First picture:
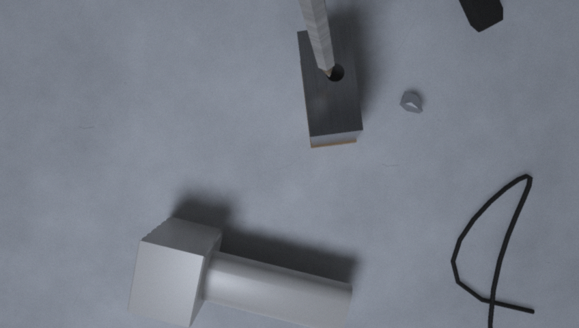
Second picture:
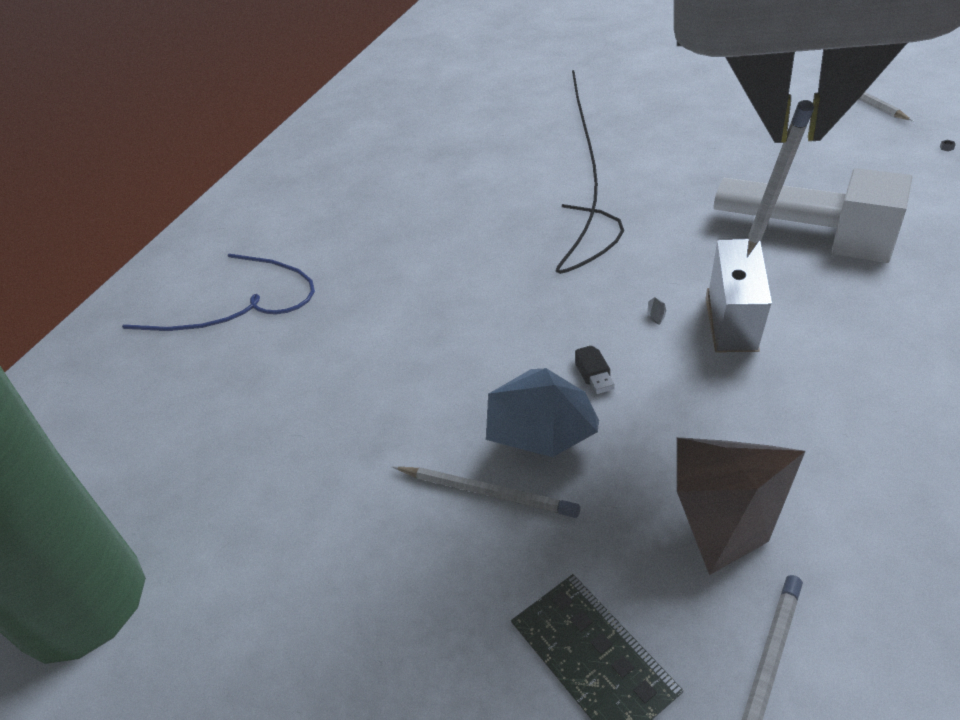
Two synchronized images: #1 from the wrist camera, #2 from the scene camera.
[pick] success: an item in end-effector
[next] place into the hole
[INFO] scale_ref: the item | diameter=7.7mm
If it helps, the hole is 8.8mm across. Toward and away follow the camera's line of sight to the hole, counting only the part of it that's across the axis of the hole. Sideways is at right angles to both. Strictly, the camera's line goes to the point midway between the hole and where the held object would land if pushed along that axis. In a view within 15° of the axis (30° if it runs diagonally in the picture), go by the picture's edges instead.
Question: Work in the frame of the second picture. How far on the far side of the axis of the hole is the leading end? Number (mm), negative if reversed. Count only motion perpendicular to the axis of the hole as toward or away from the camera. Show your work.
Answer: The second picture: leading end at (746, 257), hole at (738, 274)
The first picture: leading end at (329, 76), hole at (335, 72)
Let g be the gap along the axis, d the offset away from the second picture's camera, and s the offset to the right in the second picture
s ≈ 2.4 mm
In the second picture it looks 10.6 mm out along the axis: 0.67 g + 0.74 d = 10.6
In the first picture it looks -1.7 mm out along the axis: 0.27 g - 0.96 d + 0.02 s = -1.7
Solving: g = 10.5 mm, d = 4.8 mm
=> 4.8

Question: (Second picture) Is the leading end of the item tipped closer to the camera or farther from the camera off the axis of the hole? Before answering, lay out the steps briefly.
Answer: If it were straight, the item would be seen about 43° from end-on
It's seen about 41° from end-on
Its tail end leans 43 - 41 = 2° closer to the camera, so its leading end points farther from the camera
=> Farther

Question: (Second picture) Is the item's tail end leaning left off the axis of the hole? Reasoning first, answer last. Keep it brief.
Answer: Leading end at (746, 257)
50 mm back along its center line: (769, 198)
If it were straight, that would be at (761, 194)
The difference has a component of 9.4 px right
At about 1.96 px/mm, that's 9.4 / 1.96 = 4.8 mm
Its tail end leans asin(4.8 / 50) = 6° that way, so its leading end points left
=> No
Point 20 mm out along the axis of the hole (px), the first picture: (336, 59)
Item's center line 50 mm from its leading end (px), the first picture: (318, 26)
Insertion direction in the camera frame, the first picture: [0.09, 0.04, 1.00]
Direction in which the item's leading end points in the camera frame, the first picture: [0.18, 0.09, 0.98]
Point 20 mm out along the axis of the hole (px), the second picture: (743, 252)
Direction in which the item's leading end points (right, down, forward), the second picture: [0.06, 0.52, 0.85]
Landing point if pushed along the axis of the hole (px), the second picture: (744, 269)
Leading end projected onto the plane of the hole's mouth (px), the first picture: (328, 82)

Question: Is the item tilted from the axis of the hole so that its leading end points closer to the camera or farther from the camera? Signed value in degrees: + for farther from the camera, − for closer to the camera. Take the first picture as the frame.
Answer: -2

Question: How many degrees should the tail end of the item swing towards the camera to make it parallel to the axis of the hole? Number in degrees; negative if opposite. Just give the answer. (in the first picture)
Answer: 2
